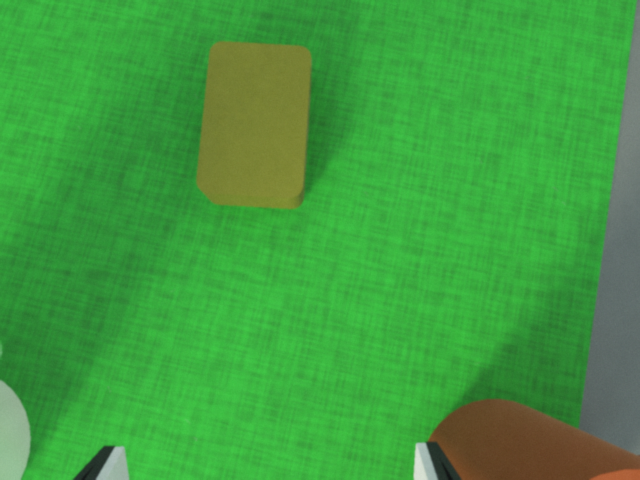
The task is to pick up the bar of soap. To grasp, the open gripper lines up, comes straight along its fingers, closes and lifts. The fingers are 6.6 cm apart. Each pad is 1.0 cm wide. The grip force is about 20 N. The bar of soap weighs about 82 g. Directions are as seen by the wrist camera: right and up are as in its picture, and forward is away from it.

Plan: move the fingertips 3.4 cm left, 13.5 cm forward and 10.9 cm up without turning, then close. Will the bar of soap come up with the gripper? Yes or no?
No

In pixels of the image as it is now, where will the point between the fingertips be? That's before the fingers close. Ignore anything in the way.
[234, 129]

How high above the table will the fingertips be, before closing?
1.3 cm

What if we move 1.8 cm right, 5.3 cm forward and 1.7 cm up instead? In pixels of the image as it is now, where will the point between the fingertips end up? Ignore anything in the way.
[340, 337]

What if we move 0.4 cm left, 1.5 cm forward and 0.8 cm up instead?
[262, 403]

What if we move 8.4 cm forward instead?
[293, 362]

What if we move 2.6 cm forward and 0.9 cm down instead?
[281, 447]

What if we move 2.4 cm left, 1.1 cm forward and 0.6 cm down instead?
[182, 462]

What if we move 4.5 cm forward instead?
[286, 394]
